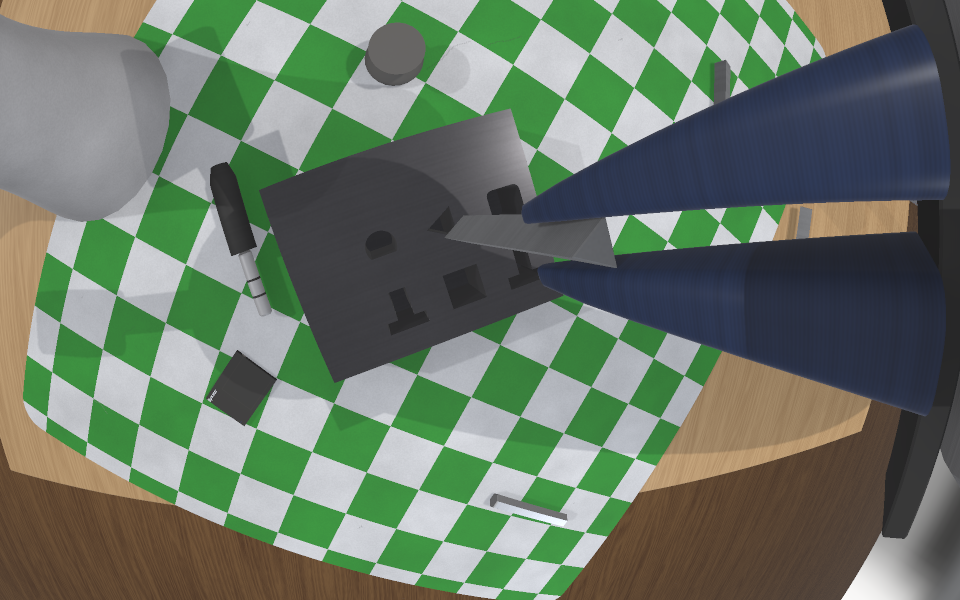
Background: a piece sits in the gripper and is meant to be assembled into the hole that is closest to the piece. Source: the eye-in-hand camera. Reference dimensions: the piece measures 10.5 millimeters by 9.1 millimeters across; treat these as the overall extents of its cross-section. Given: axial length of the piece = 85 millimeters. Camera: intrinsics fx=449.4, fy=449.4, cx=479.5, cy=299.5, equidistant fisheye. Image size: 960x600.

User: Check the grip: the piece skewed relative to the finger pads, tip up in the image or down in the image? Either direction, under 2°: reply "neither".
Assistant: neither
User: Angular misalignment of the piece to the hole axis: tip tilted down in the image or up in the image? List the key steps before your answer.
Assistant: Tip at (459, 232)
50 mm back along its center line: (518, 238)
If it were straight, that would be at (502, 245)
The difference has a component of 7.0 px up in the image
At about 4.0 px/mm, that's 7.0 / 4.0 = 1.8 mm
Its tail end leans asin(1.8 / 50) = 2° that way, so its tip points down in the image
So: Down
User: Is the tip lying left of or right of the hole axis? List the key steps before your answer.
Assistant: Tip at (459, 232), hole at (445, 224)
Gap along the axis ≈ 15.6 mm
Pushed straight in, it lands at (451, 229)
Its miss has a component of 6.2 px right
Scale that way ≈ 2.54 px/mm
Offset = 6.2 / 2.54 = 2.4 mm
So: Right
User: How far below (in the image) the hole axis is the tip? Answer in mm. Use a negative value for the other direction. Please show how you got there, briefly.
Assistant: Tip at (459, 232), hole at (445, 224)
Gap along the axis ≈ 15.6 mm
Pushed straight in, it lands at (451, 229)
Its miss has a component of 5.4 px down in the image
Scale that way ≈ 2.57 px/mm
Offset = 5.4 / 2.57 = 2.1 mm
So: 2.1
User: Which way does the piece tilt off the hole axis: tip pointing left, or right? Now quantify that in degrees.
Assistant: 5° left
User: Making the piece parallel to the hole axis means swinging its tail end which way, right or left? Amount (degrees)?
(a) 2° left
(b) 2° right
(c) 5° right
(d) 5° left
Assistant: d
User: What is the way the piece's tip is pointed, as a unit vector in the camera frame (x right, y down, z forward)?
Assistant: [-0.34, -0.17, 0.93]
